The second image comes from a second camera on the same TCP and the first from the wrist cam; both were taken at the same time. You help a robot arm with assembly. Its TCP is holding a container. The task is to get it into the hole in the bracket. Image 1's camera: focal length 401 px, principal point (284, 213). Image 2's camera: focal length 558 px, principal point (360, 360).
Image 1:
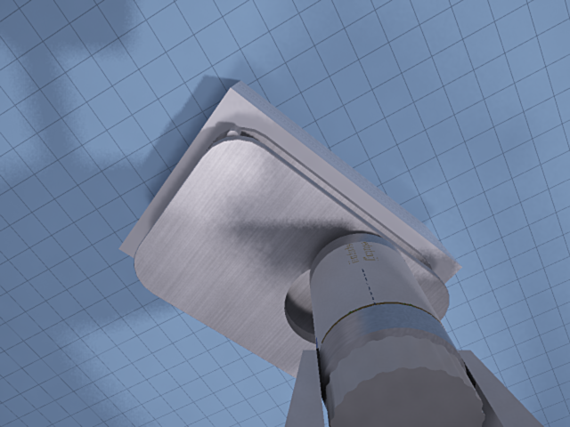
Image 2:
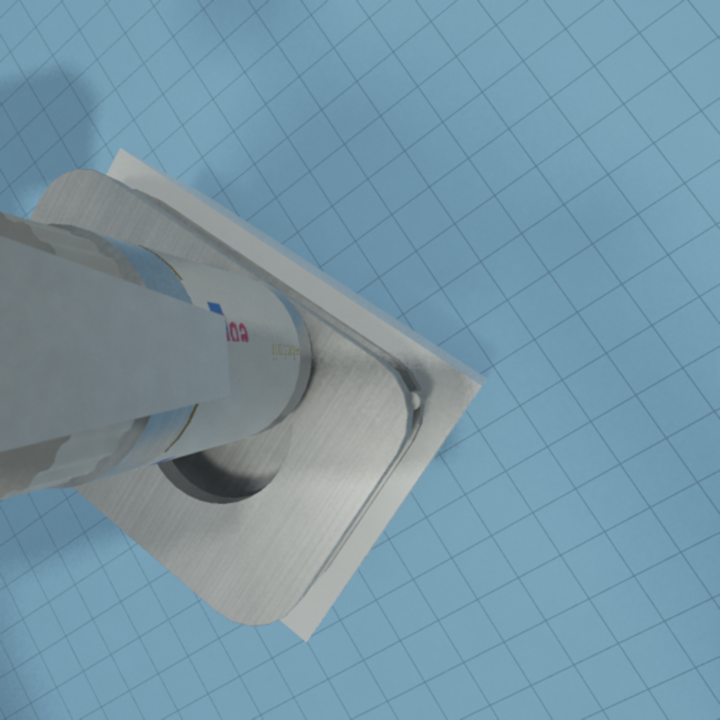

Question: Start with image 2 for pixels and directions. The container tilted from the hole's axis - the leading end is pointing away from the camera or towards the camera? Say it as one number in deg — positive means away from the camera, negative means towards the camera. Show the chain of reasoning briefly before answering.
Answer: If it were straight, the container would be seen about 27° from end-on
It's seen about 28° from end-on
Its tail end leans 28 - 27 = 1° away from the camera, so its leading end points towards the camera
Answer: -1
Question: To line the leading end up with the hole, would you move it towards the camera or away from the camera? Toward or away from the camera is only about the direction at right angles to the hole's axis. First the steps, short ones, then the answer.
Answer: Image 2: leading end at (240, 357), hole at (216, 422)
Image 1: leading end at (356, 275), hole at (333, 306)
Let g be the gap along the axis, d the offset away from image 2's camera, and s the offset downward in image 2
s ≈ -17.4 mm
In image 2 it looks -9.8 mm out along the axis: 0.5 g + 0.86 d + 0.09 s = -9.8
In image 1 it looks -11.4 mm out along the axis: 0.58 g - 0.16 d + 0.8 s = -11.4
Solving: g = 1.5 mm, d = -10.4 mm
Answer: away
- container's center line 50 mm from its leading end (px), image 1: (381, 350)
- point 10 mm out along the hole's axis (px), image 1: (336, 319)
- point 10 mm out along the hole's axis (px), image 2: (197, 426)
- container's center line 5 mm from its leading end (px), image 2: (231, 357)
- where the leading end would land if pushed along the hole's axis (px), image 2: (243, 357)
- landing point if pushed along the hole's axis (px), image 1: (356, 273)
